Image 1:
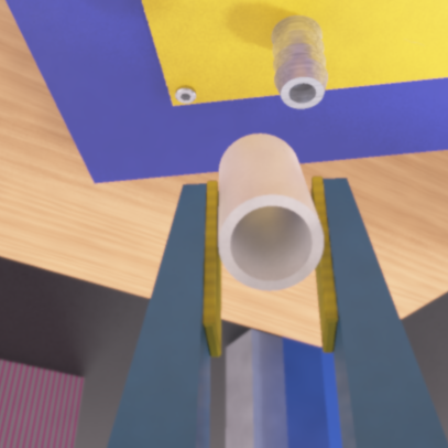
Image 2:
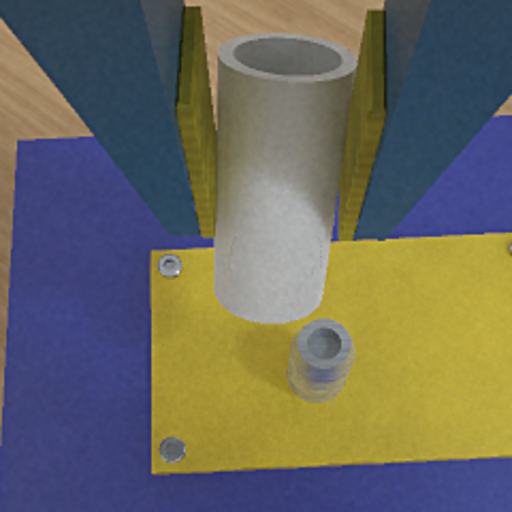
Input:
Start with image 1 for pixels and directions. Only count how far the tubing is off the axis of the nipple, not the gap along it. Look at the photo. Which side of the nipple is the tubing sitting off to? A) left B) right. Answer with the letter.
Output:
A
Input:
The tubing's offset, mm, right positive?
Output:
-12.8 mm
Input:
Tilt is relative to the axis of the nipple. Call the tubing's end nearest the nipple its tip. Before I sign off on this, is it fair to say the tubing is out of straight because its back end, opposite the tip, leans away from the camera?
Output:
No
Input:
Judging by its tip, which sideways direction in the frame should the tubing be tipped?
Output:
Right
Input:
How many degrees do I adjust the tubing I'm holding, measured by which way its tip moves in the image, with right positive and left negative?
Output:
4°
